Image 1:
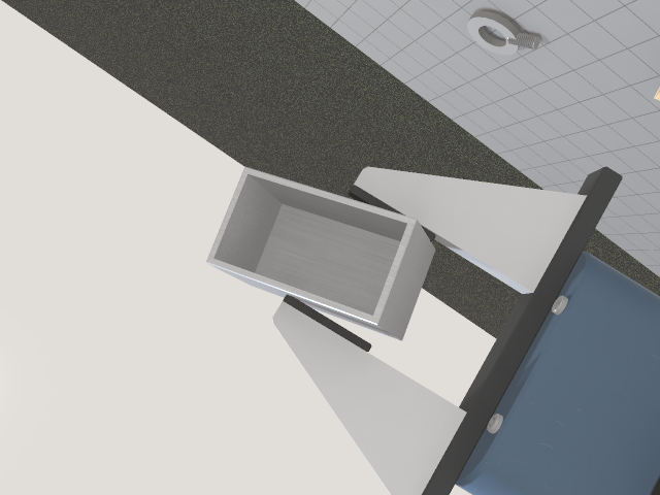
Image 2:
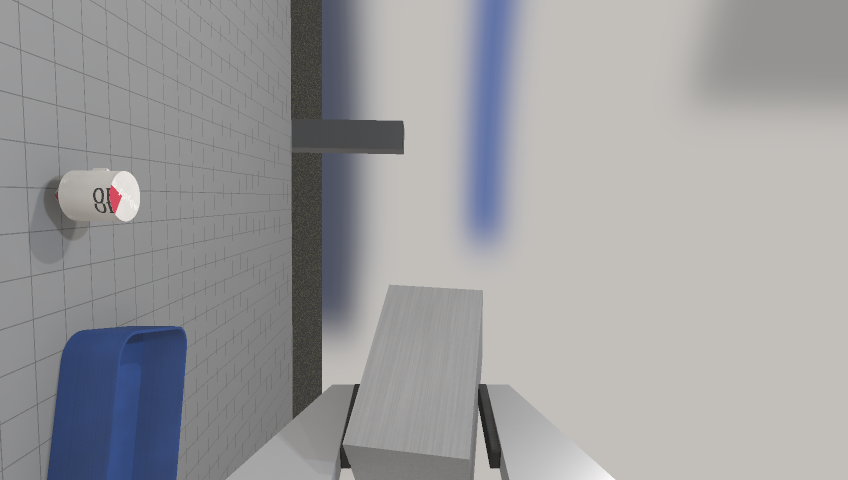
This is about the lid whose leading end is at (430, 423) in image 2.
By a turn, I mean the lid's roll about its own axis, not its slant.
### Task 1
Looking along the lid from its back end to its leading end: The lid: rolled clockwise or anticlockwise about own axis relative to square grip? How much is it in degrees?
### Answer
Clockwise, 9°
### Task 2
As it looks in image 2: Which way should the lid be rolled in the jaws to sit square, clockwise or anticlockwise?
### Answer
Anticlockwise
